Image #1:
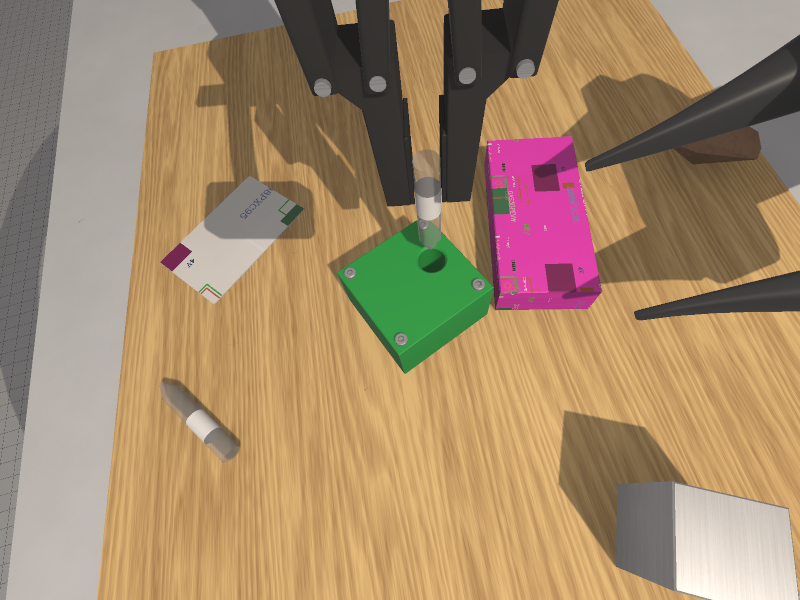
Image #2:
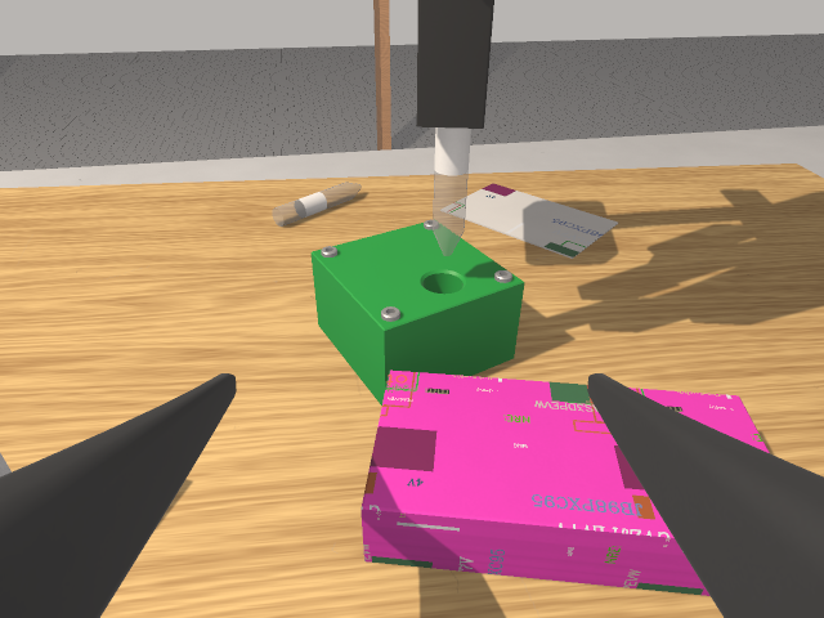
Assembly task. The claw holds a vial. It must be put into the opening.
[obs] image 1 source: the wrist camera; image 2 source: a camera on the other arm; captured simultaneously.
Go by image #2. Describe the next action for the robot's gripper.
It's lined up and straight, so slide it straight in.
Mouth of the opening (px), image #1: (431, 259)
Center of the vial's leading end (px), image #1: (430, 247)
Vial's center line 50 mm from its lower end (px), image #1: (427, 180)
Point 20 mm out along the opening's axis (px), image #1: (430, 238)
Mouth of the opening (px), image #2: (443, 281)
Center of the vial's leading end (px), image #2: (447, 254)
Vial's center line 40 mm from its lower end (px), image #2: (452, 139)
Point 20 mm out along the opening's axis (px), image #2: (445, 230)
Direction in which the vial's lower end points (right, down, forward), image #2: [-0.01, 0.82, 0.57]
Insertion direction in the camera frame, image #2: [-0.01, 0.82, 0.57]
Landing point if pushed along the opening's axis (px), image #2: (445, 280)
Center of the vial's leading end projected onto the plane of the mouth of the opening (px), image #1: (431, 257)
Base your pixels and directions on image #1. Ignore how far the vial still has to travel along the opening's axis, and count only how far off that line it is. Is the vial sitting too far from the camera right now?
Yes
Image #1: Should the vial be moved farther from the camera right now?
No
